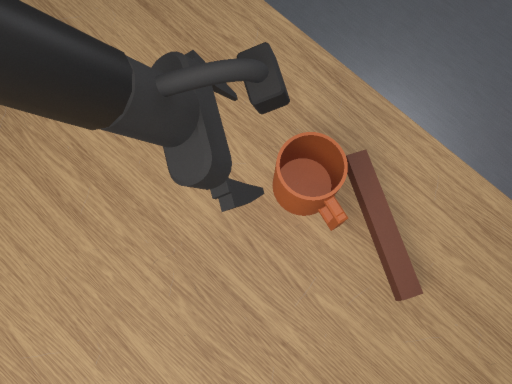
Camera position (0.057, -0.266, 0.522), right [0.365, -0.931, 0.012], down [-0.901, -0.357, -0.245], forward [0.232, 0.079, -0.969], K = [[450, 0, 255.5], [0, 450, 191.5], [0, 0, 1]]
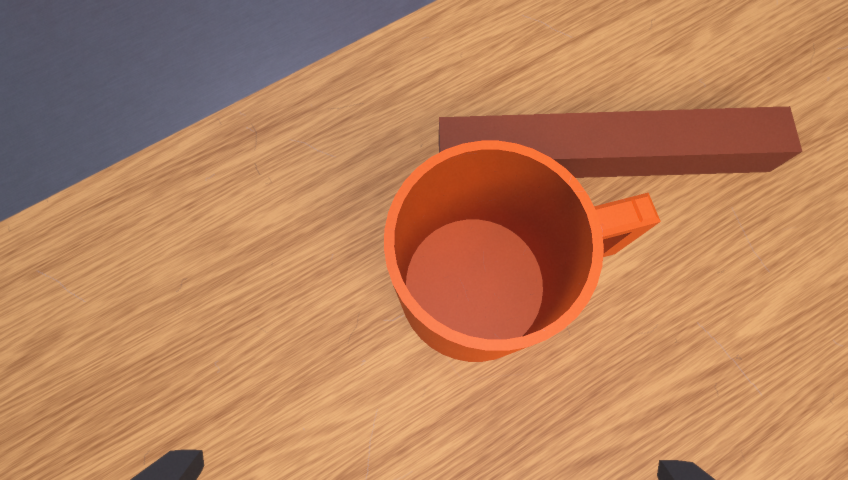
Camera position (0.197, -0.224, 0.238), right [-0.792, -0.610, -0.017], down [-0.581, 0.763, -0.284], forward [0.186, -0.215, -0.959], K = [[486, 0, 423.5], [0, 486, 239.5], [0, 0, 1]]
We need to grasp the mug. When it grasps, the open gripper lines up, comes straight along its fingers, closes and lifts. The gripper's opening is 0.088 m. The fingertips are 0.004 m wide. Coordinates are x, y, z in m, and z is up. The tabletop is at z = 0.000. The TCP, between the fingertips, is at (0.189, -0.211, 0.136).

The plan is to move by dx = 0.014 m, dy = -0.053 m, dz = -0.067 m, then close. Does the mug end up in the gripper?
Yes.

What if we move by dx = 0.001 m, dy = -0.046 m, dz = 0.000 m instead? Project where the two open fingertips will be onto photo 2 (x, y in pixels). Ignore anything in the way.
(350, 271) and (762, 276)

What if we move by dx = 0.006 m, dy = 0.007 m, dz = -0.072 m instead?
(272, 432) and (535, 437)

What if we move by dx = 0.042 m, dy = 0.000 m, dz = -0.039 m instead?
(160, 340) and (466, 346)
